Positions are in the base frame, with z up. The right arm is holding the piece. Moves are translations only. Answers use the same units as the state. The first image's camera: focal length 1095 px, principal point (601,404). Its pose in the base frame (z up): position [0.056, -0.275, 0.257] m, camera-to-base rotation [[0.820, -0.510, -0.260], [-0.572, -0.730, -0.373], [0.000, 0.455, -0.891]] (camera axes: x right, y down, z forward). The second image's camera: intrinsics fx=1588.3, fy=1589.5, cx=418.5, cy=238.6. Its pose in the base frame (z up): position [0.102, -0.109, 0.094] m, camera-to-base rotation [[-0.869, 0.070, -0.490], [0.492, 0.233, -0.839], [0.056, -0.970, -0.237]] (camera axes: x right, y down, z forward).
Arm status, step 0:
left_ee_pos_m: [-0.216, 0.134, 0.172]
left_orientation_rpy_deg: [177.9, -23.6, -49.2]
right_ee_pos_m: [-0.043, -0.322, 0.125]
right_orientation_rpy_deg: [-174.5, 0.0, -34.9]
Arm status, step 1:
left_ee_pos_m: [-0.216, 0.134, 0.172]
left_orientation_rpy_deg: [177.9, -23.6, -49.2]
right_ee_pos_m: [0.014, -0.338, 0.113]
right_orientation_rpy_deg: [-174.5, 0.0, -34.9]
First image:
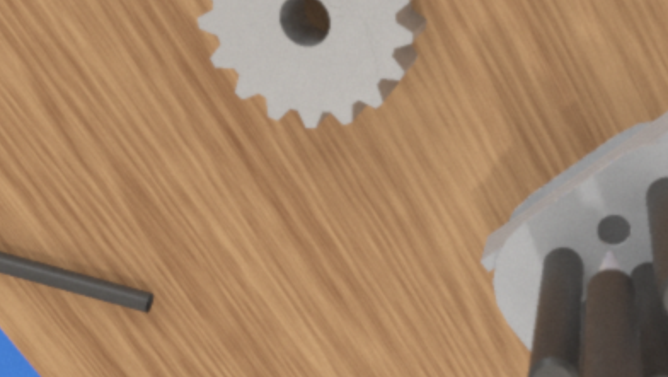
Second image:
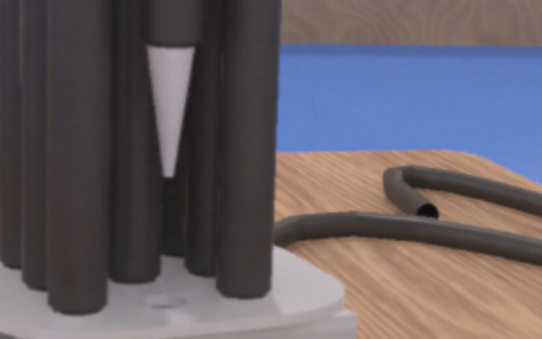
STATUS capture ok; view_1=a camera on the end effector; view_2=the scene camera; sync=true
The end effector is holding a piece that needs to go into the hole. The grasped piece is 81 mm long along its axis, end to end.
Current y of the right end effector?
-0.338

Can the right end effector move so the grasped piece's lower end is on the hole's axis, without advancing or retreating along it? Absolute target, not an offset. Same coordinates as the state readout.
[0.014, -0.340, 0.113]

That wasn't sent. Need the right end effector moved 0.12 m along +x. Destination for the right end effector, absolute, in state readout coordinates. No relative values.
[0.134, -0.338, 0.113]
